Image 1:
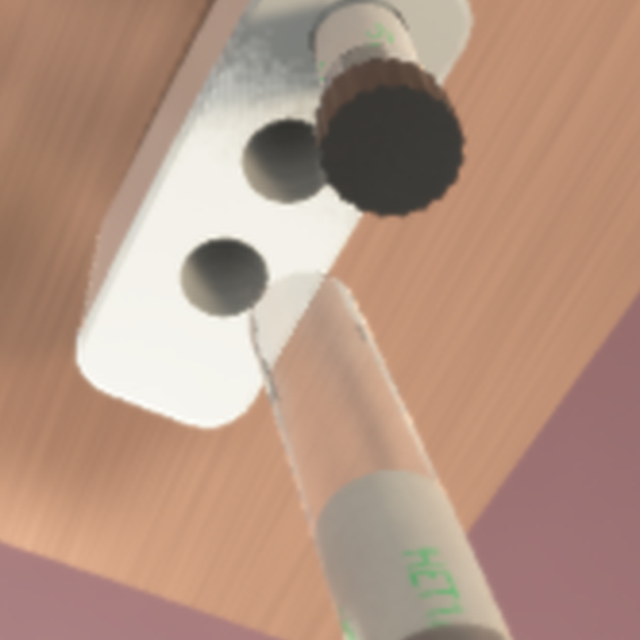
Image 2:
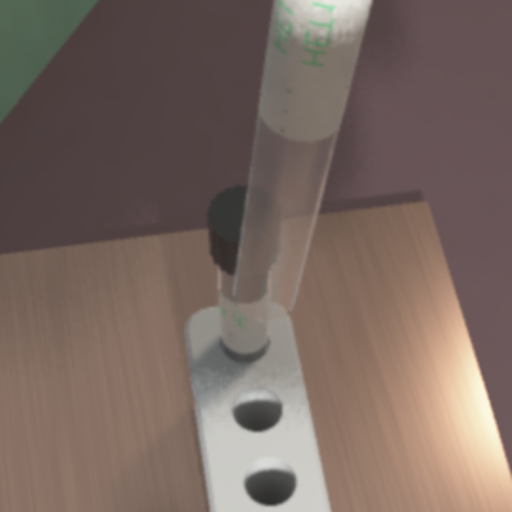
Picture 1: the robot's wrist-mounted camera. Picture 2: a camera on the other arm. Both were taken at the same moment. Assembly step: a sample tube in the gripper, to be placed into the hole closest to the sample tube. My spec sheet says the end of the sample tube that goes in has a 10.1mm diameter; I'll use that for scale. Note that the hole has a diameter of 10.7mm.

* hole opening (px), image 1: (288, 161)
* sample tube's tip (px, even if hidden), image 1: (301, 316)
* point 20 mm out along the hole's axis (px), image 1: (294, 226)
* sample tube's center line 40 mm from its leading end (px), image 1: (402, 578)
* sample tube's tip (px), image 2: (263, 299)
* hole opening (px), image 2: (257, 409)
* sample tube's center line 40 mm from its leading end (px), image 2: (309, 66)
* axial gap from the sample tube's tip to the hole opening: 38.7 mm
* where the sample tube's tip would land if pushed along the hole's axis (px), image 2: (260, 413)
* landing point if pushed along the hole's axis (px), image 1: (287, 171)
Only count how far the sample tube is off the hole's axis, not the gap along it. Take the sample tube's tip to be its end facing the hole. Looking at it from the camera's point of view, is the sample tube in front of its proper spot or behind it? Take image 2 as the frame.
front
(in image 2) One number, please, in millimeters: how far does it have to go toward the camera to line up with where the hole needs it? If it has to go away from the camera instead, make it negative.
-1.0 mm
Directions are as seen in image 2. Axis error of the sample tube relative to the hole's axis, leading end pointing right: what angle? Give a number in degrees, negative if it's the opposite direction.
-6.4
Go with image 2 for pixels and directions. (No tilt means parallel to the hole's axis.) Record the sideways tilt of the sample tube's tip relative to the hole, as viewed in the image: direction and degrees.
Left, 6.4°
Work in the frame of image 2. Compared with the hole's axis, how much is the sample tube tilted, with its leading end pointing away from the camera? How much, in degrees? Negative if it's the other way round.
-4.0
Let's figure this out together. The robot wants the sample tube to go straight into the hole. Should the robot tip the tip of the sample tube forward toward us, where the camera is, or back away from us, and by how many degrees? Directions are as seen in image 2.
Back away from us, 4.0 degrees.
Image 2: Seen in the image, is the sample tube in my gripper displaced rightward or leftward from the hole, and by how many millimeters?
Rightward, 0.7 mm
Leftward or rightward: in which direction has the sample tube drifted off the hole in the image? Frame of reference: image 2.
Rightward
